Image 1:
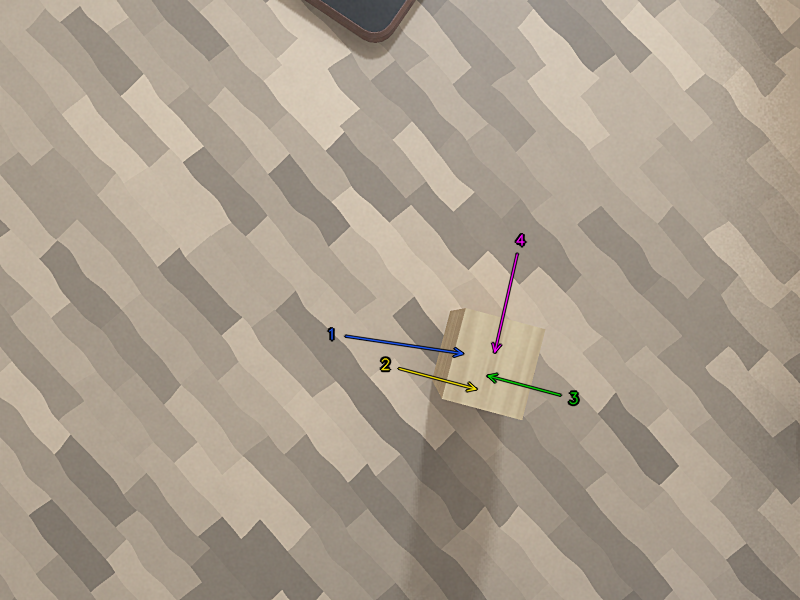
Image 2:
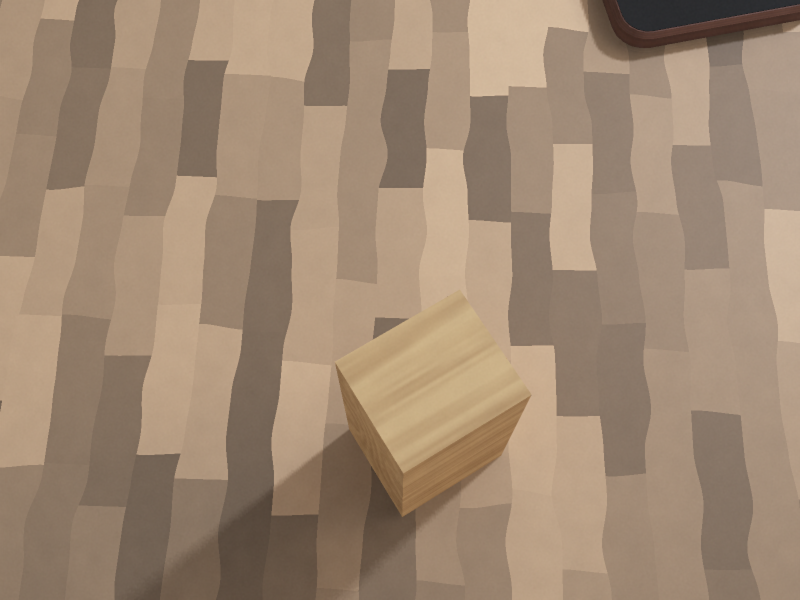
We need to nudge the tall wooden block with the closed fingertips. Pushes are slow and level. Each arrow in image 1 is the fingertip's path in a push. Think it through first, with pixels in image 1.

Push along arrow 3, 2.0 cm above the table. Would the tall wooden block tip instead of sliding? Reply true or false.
Center of mass: (481, 358)
Path: (560, 395) to (488, 375)
The push is 2.0 cm up, and the edge of the base is 1.6 cm past the center of mass.
Tipping takes table friction over about 0.8, and most tables have less.
Answer: false
